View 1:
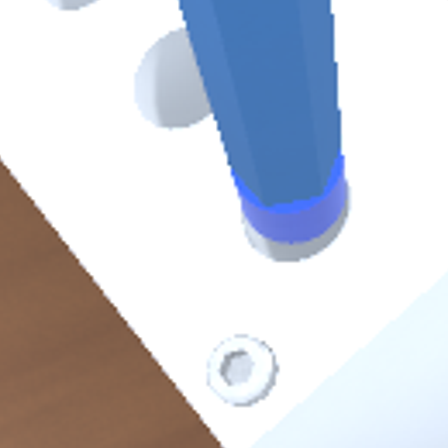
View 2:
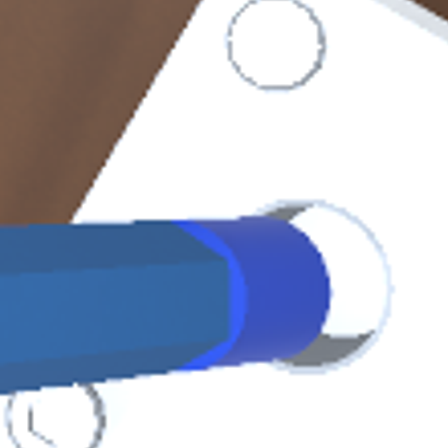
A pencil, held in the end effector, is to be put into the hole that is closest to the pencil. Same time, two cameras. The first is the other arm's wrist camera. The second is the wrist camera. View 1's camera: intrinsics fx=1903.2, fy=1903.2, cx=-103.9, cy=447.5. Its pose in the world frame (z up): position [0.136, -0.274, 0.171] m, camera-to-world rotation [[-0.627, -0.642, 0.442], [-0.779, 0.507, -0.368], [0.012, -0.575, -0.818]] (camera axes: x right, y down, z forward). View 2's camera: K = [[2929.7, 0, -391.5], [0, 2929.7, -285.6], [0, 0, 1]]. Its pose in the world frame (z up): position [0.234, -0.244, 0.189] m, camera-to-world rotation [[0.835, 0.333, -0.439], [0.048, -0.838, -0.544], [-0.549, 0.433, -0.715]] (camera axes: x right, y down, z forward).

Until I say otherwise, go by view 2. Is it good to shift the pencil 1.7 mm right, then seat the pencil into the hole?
Not yet. Swing the pencil's tail end 21° right, pivoting on its leading end. Then make that move, and guide it straight in.
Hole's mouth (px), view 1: [292, 205]
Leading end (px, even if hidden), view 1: [293, 195]
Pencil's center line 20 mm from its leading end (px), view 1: [281, 134]
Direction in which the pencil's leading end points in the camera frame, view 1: [0.24, 0.10, 0.96]
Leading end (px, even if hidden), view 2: [271, 287]
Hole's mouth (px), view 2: [303, 285]
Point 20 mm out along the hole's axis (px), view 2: [278, 297]
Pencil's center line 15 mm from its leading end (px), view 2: [159, 297]
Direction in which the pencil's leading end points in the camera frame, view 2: [0.61, 0.12, 0.78]
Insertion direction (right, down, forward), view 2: [0.30, 0.15, 0.94]
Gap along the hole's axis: 3.9 mm
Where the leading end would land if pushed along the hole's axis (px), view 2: [276, 285]
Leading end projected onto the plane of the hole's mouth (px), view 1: [310, 208]
